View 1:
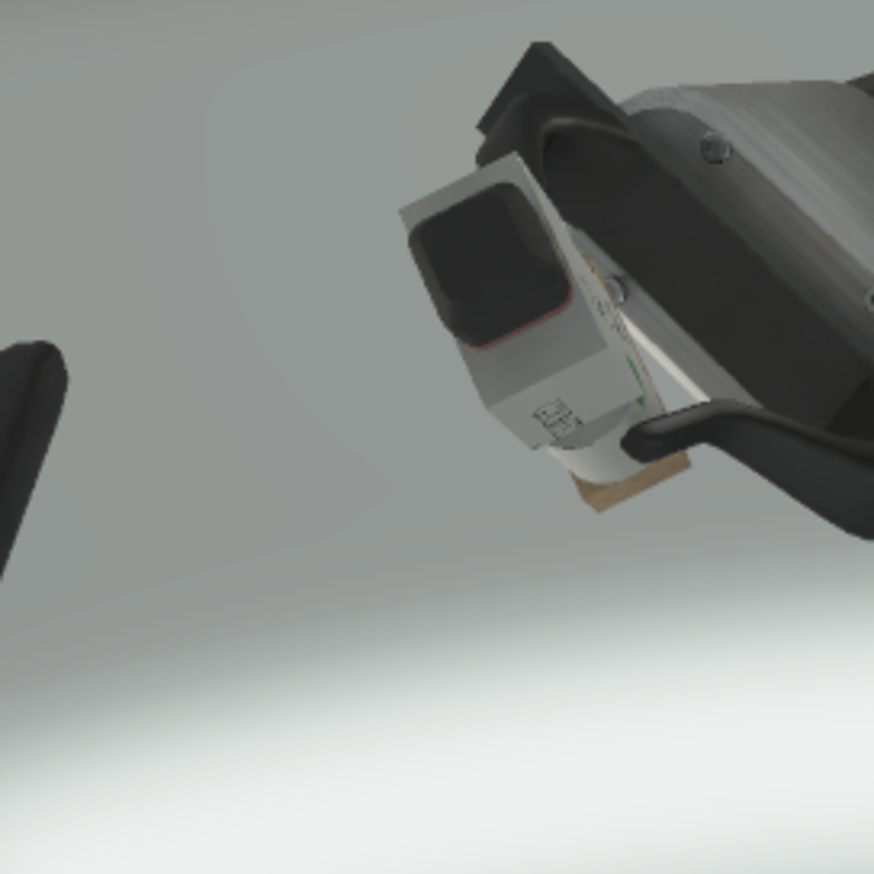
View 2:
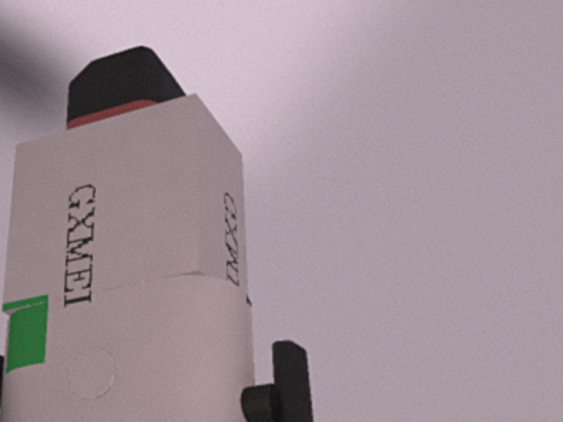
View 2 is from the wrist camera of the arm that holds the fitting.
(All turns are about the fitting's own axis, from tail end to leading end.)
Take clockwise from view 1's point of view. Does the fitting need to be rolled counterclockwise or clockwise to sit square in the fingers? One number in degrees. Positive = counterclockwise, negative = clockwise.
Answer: 19

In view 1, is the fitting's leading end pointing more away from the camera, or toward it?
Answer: Toward
